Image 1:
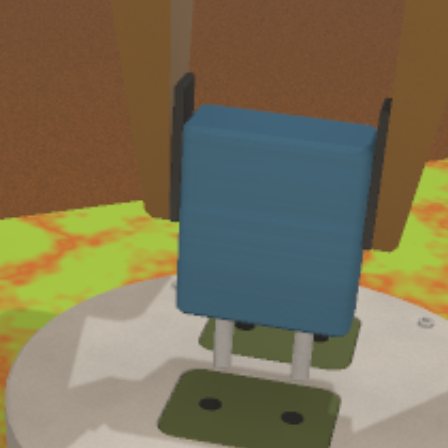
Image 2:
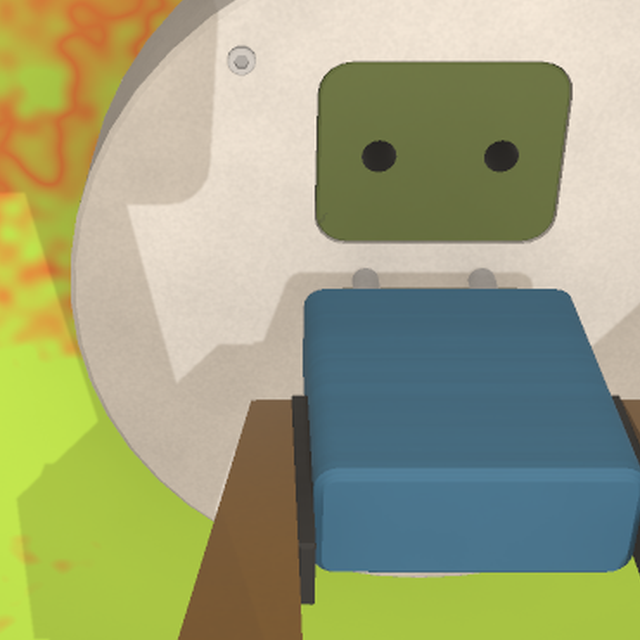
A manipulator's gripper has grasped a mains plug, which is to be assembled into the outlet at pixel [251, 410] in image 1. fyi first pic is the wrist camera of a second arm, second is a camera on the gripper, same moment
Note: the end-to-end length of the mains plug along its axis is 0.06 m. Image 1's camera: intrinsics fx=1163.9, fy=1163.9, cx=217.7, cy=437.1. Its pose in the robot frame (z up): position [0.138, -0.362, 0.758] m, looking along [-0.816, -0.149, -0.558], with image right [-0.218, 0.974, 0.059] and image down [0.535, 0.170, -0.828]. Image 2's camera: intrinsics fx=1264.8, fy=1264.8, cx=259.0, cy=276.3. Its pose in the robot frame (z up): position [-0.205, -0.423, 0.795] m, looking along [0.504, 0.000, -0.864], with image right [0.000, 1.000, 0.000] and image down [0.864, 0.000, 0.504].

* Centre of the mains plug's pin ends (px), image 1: (260, 371)
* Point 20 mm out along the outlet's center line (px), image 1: (258, 333)
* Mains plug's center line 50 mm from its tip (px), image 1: (278, 172)
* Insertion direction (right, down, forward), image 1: [-0.06, 0.83, 0.56]
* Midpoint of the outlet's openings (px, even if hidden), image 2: (423, 366)
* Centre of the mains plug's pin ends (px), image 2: (423, 278)
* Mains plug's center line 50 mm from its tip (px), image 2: (465, 473)
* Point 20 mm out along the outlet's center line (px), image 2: (437, 437)
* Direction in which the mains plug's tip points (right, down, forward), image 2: [0.00, -0.51, 0.86]
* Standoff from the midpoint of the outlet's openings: 0.2 mm
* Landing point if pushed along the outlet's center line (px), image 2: (422, 277)
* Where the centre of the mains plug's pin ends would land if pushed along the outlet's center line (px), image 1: (260, 372)
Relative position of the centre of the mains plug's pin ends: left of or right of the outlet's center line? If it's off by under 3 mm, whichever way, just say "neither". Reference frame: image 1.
neither
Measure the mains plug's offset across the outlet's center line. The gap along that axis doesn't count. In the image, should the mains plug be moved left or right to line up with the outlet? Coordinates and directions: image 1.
Left
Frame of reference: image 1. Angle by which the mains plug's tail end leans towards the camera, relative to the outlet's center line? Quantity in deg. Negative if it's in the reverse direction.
0
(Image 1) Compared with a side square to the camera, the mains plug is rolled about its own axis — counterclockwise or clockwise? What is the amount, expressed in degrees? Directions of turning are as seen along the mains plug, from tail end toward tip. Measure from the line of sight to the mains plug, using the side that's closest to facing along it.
Clockwise, 8°
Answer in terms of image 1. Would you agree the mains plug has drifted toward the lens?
No
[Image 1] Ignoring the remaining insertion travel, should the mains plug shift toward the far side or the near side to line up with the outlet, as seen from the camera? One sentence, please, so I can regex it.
It should shift toward the near side.
